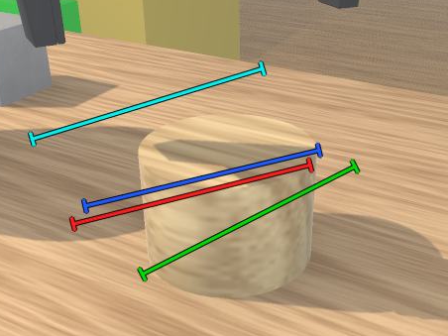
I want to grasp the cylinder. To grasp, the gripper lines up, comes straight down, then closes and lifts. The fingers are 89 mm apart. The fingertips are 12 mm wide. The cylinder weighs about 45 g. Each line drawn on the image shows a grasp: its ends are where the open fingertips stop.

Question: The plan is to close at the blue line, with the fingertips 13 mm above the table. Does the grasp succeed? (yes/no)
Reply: no
